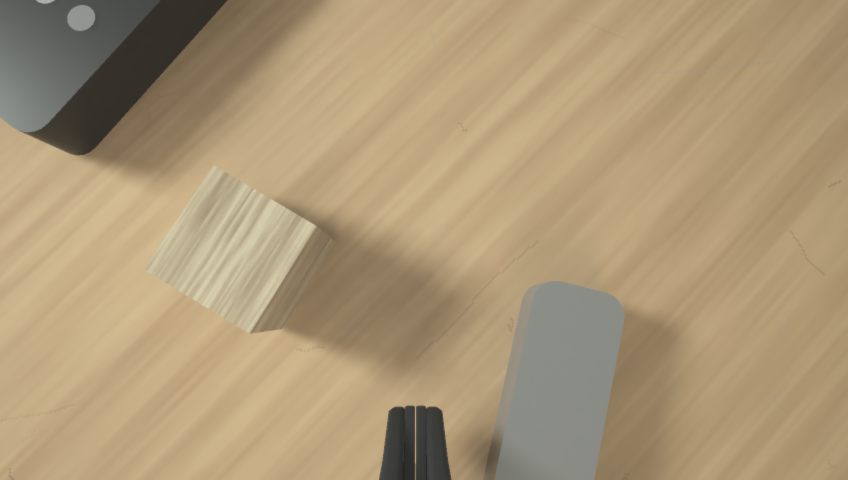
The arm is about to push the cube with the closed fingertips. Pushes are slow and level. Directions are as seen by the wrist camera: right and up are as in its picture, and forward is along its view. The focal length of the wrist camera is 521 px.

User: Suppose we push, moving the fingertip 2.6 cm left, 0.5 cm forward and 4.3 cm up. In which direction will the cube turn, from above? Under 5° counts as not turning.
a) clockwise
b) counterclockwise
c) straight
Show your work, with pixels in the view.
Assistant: The push goes from [415, 415] to [312, 237].
In the view, it goes mostly up.
The center of mass is at [250, 254].
The push's line passes right of the center of mass.
Pushing up, right of the center of mass, turns it counterclockwise.
Answer: b
